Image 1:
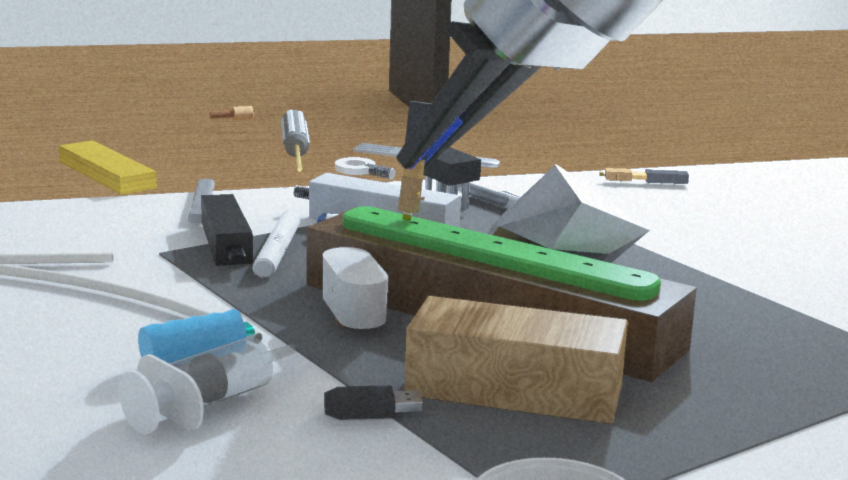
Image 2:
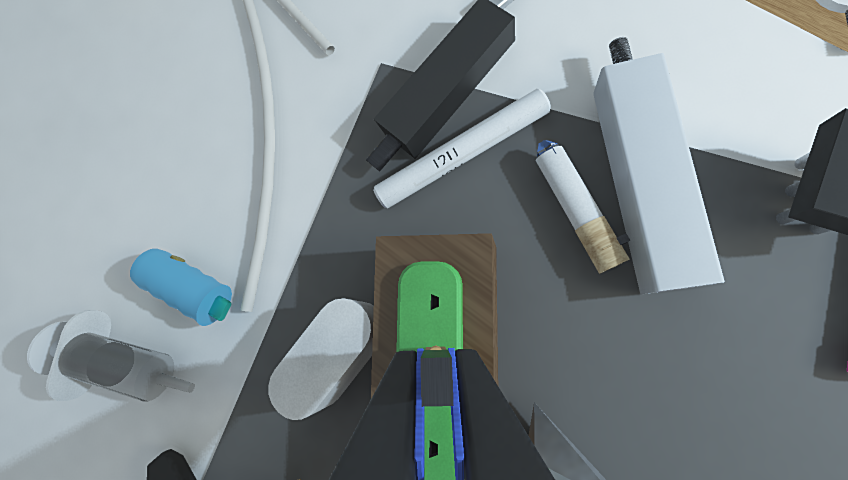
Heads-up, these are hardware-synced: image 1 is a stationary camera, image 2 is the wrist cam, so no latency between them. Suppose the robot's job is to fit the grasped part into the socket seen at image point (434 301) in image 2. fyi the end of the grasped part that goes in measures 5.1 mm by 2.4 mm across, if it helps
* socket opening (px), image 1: [375, 213]
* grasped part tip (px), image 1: [407, 219]
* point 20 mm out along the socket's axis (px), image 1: [375, 177]
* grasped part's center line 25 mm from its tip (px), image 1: [413, 172]
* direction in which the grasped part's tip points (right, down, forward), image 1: [-0.12, 0.98, 0.16]
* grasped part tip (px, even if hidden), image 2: [436, 359]
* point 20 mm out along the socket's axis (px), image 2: [423, 299]
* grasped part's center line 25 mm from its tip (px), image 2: [436, 365]
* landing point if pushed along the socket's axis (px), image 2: [436, 359]
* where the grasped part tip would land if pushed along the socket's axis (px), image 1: [407, 220]
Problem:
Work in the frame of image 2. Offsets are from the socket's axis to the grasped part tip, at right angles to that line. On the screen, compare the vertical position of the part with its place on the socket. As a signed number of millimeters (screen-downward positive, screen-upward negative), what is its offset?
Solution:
+20.2 mm
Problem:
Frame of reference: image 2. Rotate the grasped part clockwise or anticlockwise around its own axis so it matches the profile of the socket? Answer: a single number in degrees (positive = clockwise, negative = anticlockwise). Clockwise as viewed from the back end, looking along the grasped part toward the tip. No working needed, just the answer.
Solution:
+2
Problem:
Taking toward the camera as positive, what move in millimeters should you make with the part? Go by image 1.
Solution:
-10.7 mm
